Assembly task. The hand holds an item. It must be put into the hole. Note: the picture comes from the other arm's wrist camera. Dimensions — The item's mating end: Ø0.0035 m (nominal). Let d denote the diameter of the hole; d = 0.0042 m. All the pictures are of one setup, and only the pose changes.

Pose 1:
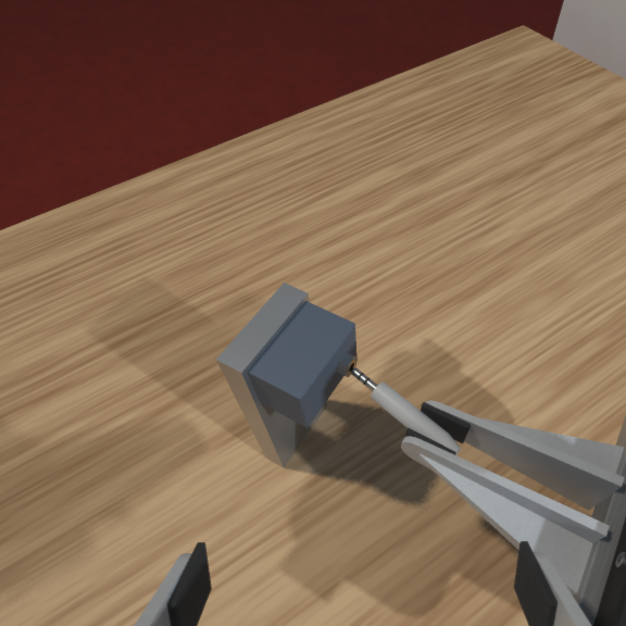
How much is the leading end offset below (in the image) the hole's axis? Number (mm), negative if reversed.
0.9

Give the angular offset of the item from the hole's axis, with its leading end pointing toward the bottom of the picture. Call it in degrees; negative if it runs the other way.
-12.0

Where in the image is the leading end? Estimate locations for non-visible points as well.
(352, 370)

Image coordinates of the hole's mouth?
(351, 367)

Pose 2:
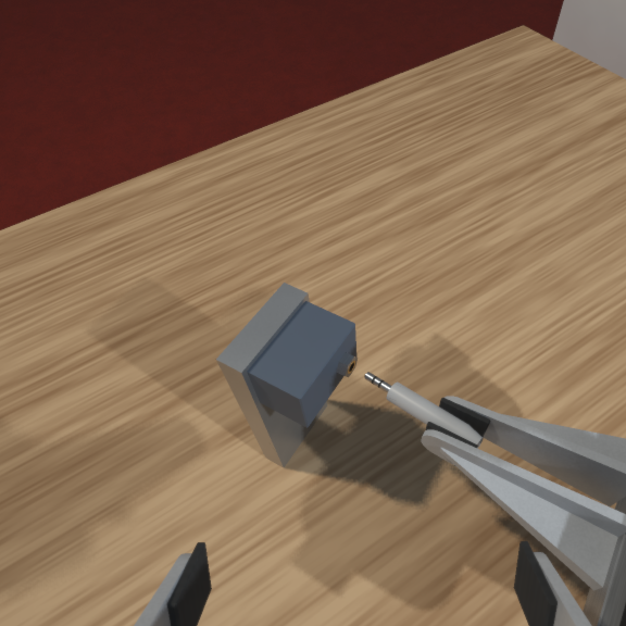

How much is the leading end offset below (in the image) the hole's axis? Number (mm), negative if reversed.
0.2

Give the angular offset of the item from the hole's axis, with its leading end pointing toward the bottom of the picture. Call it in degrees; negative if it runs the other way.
-5.1

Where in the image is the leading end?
(366, 374)

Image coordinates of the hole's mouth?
(351, 367)

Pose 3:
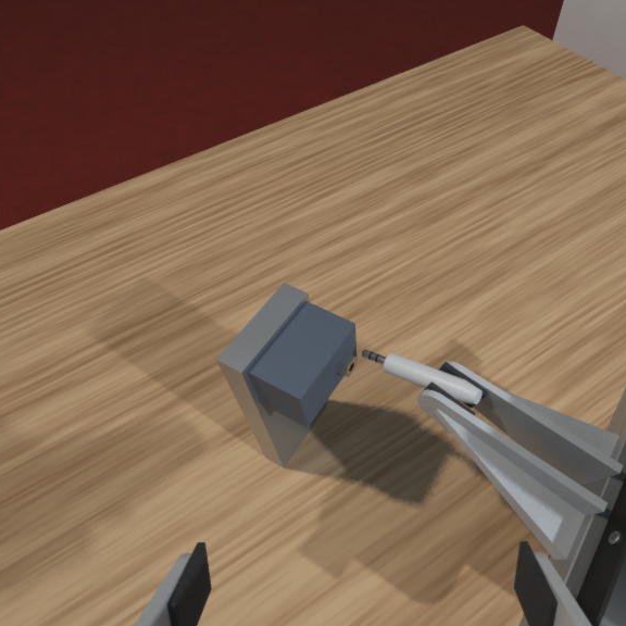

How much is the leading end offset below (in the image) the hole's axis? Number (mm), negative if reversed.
-7.6

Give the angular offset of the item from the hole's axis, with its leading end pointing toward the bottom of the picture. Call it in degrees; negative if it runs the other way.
3.0

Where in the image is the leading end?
(363, 352)

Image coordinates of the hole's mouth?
(351, 367)

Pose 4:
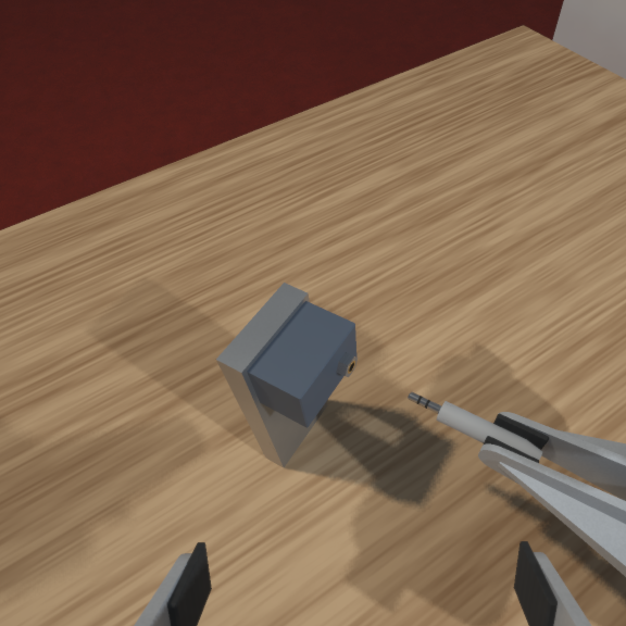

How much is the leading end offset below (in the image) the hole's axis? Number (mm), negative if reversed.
0.0

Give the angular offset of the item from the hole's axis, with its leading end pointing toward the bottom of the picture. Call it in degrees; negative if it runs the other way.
0.0

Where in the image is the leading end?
(409, 395)

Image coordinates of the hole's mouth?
(351, 367)

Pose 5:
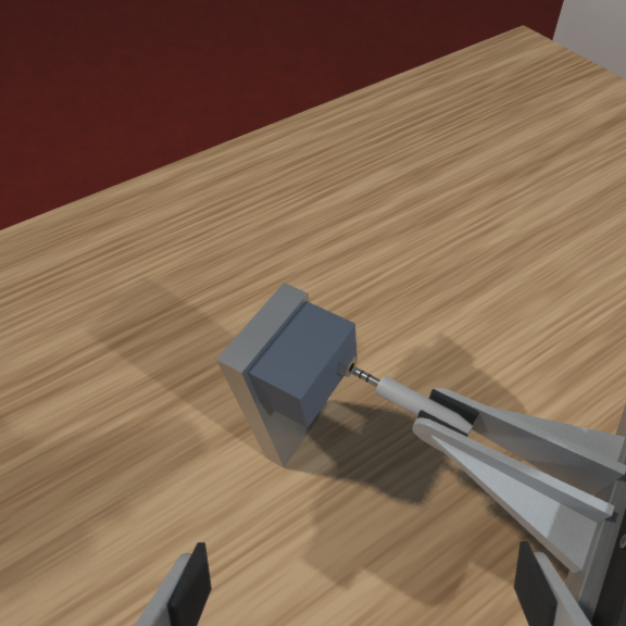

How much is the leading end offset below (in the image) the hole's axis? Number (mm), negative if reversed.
0.8

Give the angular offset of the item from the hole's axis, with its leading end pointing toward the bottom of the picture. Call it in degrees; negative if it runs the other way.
-2.1

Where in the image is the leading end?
(352, 369)

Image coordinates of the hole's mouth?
(351, 367)
